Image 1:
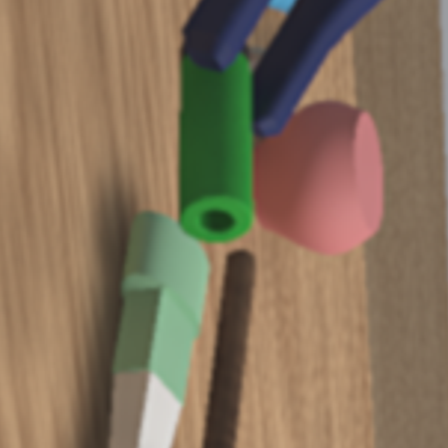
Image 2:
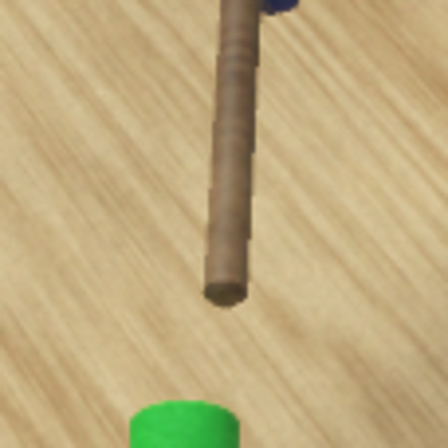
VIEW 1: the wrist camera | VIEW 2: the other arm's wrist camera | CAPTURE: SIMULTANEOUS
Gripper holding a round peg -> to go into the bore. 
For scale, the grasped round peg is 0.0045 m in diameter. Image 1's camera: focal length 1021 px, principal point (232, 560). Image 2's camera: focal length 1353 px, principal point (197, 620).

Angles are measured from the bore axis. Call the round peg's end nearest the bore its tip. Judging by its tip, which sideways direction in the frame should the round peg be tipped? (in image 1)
Left
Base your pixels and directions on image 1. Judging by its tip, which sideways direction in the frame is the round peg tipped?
Right
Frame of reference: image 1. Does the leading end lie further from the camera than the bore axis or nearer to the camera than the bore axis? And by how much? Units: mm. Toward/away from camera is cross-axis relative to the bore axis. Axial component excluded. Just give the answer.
Nearer, 6.3 mm
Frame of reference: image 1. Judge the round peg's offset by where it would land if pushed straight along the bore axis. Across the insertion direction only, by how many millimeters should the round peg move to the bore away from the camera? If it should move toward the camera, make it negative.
+6.3 mm
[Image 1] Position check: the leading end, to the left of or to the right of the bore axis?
Right
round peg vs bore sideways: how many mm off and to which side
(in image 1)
3.7 mm, right
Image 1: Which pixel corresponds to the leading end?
(241, 255)
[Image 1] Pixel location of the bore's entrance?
(215, 222)
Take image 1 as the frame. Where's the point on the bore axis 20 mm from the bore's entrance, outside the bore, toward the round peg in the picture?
(216, 339)
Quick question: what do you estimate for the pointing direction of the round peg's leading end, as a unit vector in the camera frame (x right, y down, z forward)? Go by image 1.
[0.11, -0.94, 0.33]
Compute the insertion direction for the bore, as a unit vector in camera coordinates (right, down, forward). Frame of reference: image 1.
[-0.01, -0.95, 0.32]
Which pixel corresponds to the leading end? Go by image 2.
(225, 299)
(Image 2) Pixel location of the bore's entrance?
(184, 420)
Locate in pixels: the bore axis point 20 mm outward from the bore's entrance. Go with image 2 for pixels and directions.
(184, 244)
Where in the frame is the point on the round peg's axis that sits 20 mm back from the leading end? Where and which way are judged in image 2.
(233, 136)
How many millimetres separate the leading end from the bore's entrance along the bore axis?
10.4 mm
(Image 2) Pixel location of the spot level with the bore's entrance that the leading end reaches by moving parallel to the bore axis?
(226, 396)
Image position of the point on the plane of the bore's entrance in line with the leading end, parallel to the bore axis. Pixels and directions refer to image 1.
(240, 193)
